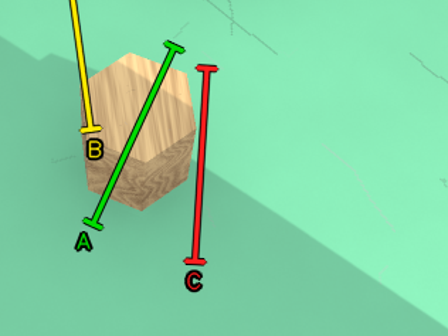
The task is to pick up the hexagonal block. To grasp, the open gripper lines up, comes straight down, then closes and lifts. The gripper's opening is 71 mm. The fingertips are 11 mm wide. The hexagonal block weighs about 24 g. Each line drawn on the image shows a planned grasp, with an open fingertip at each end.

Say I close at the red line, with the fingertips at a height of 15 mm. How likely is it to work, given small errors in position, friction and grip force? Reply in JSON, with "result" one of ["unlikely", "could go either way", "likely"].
{"result": "unlikely"}
